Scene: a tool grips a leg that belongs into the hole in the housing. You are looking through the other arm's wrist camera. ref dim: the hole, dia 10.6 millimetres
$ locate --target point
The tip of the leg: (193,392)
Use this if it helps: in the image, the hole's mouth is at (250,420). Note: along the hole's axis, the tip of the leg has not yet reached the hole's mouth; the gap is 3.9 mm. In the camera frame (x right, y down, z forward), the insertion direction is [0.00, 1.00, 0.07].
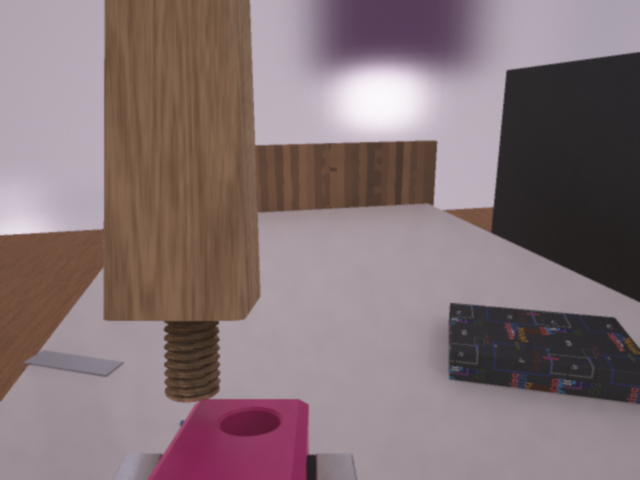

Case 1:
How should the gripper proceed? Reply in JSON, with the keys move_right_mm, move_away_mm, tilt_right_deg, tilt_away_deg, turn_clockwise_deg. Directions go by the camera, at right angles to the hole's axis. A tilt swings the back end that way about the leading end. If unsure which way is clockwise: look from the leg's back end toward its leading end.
{"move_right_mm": 10.0, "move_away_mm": -5.4, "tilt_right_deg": 0, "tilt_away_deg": 0, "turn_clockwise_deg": 0}
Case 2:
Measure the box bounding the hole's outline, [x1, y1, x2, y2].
[219, 407, 280, 434]
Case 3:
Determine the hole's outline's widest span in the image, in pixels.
60 px
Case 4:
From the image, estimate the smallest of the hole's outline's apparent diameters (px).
27 px
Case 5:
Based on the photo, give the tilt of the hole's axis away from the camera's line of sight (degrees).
65°
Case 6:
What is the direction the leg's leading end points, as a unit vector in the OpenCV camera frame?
[0.00, 1.00, 0.07]
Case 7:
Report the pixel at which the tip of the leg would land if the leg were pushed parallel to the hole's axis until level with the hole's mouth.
(193,412)
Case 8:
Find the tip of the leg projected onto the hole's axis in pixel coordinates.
(250,399)
